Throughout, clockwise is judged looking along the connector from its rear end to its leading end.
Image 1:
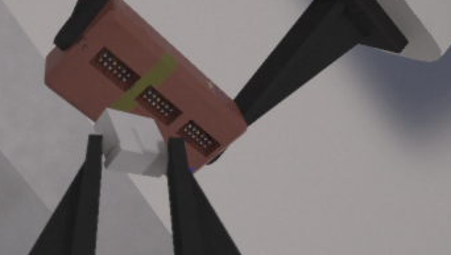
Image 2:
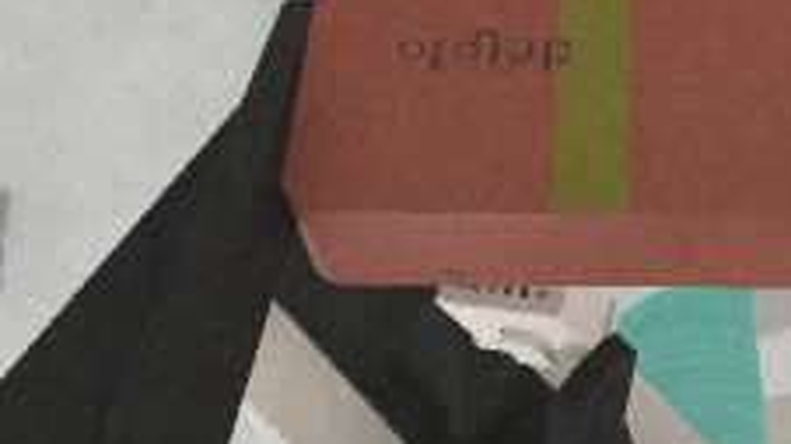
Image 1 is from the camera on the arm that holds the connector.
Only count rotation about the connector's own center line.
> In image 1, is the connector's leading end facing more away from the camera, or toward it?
away
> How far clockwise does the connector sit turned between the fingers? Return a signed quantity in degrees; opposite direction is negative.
32
